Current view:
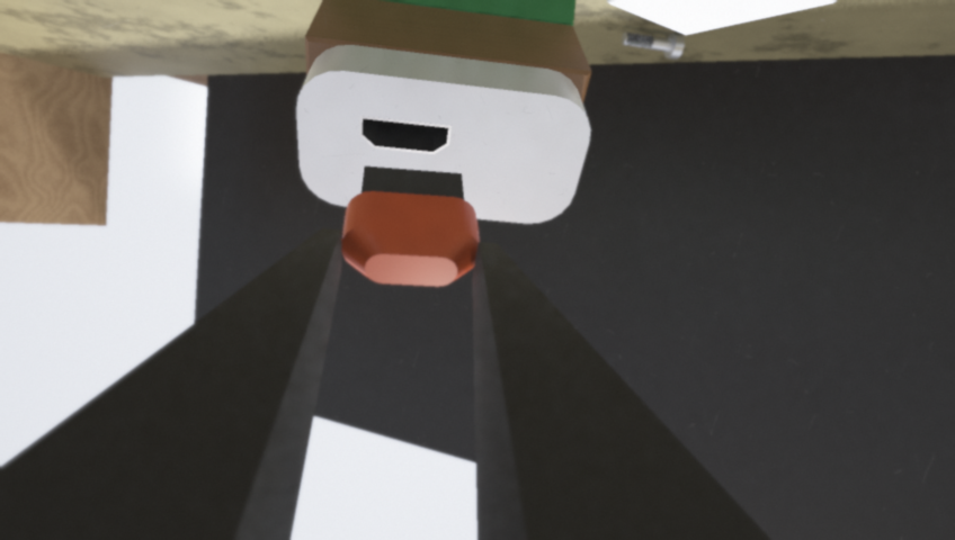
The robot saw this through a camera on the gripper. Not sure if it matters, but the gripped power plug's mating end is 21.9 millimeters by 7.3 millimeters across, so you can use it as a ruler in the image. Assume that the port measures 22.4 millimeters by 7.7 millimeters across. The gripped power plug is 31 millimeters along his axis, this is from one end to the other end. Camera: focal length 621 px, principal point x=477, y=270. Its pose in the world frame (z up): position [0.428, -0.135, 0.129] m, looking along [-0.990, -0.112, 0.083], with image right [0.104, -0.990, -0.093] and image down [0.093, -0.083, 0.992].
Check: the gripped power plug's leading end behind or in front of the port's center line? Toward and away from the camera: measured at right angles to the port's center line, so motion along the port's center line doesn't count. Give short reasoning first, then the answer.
Leading end at x=412, y=182, port at x=405, y=136
Gap along the axis ≈ 26.3 mm
Pushed straight in, it lands at x=417, y=127
Its miss has a component of 10.2 px toward the viewer
Scale that way ≈ 3.42 px/mm
Offset = 10.2 / 3.42 = 3.0 mm
Final answer: in front

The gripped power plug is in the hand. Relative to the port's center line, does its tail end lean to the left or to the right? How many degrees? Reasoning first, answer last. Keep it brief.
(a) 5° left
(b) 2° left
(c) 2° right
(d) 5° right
Leading end at x=412, y=182
30 mm back along its center line: x=411, y=267
If it were straight, that would be at x=404, y=267
The difference has a component of 6.6 px to the right
At about 5.21 px/mm, that's 6.6 / 5.21 = 1.3 mm
Its tail end leans asin(1.3 / 30) = 2° that way, so its leading end points to the left
Final answer: c

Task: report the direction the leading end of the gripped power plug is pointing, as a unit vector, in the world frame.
[-0.81, 0.04, -0.58]

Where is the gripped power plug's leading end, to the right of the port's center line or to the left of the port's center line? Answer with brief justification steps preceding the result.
Leading end at x=412, y=182, port at x=405, y=136
Gap along the axis ≈ 26.3 mm
Pushed straight in, it lands at x=417, y=127
Its miss has a component of 11.5 px to the right
Scale that way ≈ 3.84 px/mm
Offset = 11.5 / 3.84 = 3.0 mm
Final answer: right

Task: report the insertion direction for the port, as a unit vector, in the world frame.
[-0.81, 0.00, -0.58]

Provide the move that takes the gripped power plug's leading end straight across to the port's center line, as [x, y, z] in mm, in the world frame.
[-1.7, 3.1, 2.4]
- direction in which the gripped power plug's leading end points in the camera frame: [-0.07, -0.66, 0.75]
